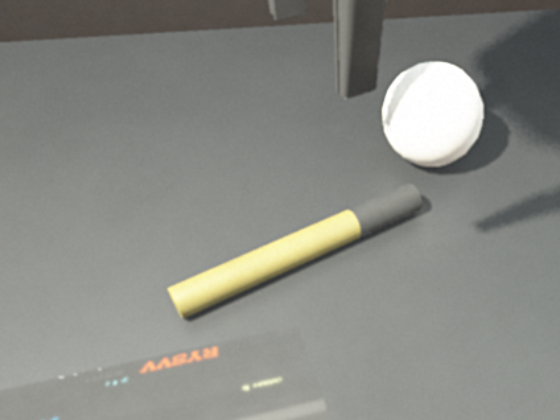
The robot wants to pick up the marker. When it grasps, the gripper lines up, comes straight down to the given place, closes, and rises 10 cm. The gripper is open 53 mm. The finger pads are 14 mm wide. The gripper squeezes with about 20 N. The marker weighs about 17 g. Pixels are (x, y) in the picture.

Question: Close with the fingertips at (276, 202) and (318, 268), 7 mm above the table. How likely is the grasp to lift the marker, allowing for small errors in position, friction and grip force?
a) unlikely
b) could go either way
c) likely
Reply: c
